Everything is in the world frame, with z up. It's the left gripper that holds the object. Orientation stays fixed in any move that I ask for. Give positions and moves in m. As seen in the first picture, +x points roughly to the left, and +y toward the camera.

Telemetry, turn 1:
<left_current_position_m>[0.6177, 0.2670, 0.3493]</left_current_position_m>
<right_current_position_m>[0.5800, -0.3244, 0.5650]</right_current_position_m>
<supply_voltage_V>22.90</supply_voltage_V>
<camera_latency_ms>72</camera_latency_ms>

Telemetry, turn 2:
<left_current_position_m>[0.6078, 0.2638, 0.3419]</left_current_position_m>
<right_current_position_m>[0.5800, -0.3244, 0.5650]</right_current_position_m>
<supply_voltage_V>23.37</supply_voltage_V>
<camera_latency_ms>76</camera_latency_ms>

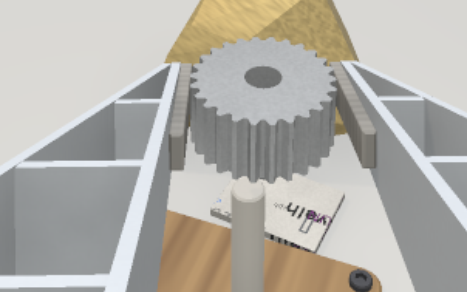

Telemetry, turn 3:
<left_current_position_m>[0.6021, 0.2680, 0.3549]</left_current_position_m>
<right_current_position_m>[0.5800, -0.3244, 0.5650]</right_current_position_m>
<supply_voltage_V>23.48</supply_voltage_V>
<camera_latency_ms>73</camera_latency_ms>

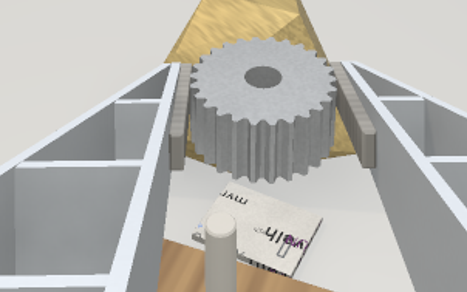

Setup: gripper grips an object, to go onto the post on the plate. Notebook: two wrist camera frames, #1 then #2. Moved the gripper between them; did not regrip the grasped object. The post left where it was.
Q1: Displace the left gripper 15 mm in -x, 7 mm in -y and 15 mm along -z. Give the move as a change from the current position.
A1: [-0.0150, -0.0070, -0.0150]
